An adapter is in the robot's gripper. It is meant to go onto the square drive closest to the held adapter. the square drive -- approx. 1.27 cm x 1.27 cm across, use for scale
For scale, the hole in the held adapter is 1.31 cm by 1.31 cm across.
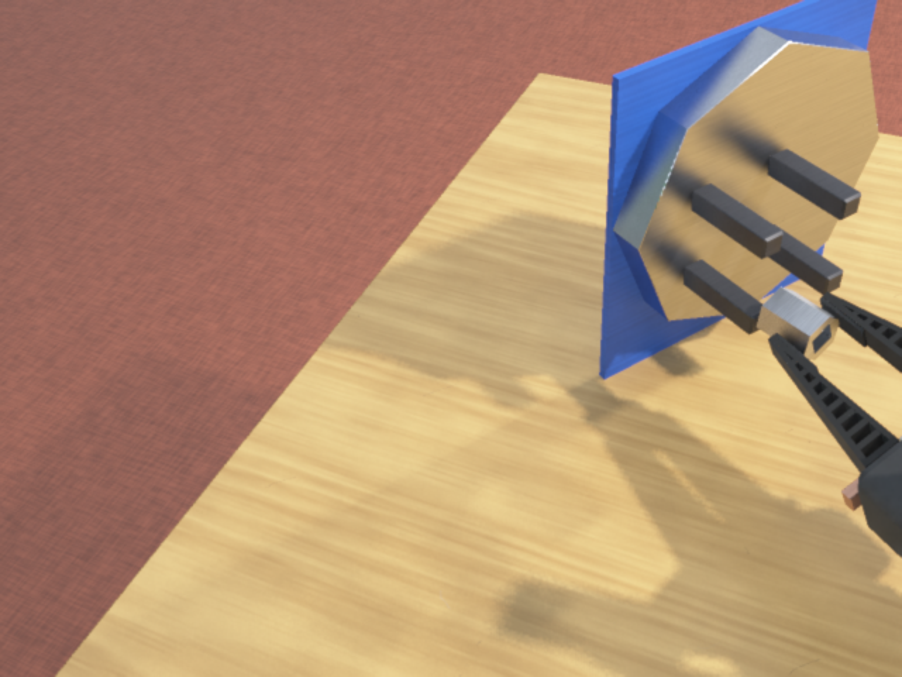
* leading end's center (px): x=774, y=308
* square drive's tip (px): x=760, y=322
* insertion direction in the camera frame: [-0.53, -0.55, 0.65]
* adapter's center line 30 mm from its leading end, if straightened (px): x=817, y=340
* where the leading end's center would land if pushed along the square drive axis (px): x=771, y=306
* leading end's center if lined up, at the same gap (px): x=762, y=324

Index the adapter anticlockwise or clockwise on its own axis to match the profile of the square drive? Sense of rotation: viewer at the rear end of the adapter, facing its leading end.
clockwise
